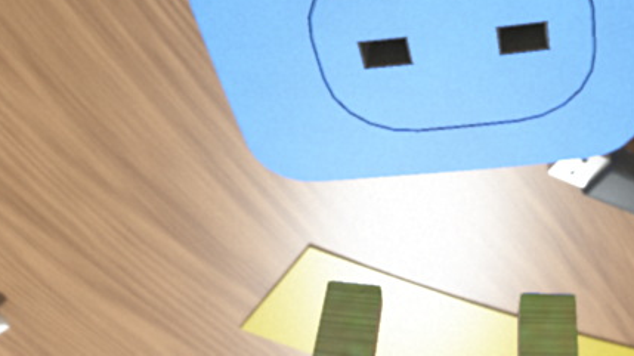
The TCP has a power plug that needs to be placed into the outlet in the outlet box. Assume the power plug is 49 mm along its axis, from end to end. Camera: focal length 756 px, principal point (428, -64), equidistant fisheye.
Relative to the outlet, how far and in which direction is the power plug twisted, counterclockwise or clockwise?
It's twisted 9° clockwise.
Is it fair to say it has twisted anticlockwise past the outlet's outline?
No
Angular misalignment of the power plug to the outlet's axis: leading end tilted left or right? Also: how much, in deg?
right, 3 degrees
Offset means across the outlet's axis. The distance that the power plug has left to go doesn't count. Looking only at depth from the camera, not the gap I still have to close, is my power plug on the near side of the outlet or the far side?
It's on the far side.
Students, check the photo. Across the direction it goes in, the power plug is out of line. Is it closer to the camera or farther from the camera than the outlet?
Farther
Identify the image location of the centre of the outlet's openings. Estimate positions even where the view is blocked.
(453, 46)
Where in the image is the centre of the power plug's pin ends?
(451, 296)
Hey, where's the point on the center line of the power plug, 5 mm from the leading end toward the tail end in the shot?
(448, 332)
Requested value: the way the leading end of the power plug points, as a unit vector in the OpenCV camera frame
[0.08, -0.50, 0.86]
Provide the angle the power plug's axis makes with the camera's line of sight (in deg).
57 degrees
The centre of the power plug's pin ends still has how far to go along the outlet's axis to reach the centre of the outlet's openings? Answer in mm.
44.8 mm
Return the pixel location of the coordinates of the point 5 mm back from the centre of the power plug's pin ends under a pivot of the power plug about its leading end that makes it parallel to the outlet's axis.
(450, 332)
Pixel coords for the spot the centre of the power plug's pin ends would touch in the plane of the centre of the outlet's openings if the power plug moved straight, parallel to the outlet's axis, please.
(454, 57)
